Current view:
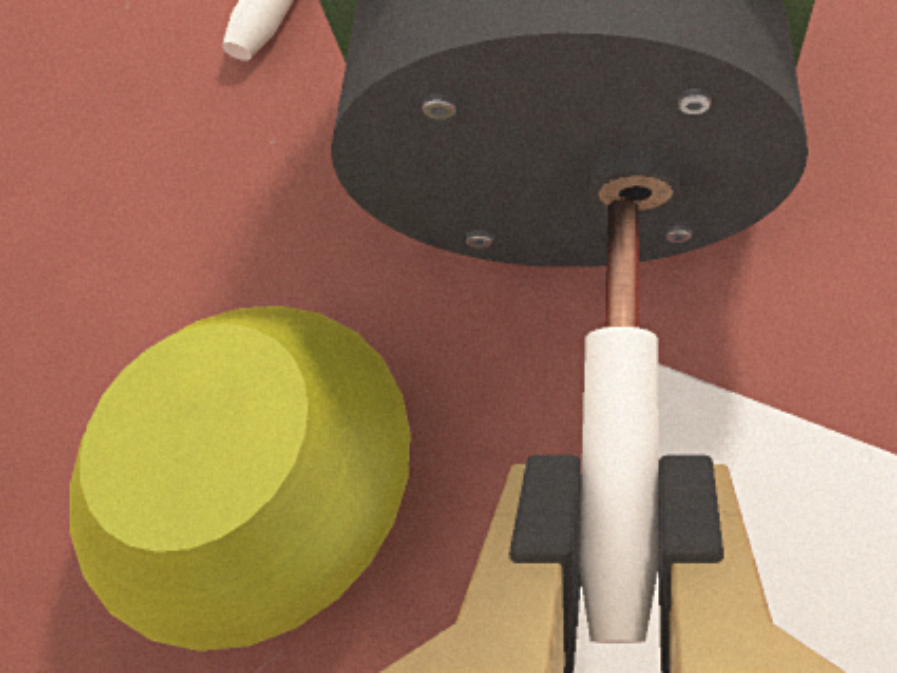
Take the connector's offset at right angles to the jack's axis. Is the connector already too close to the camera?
Yes
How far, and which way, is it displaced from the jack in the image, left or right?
1.6 mm left
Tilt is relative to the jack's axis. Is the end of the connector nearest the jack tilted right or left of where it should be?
right
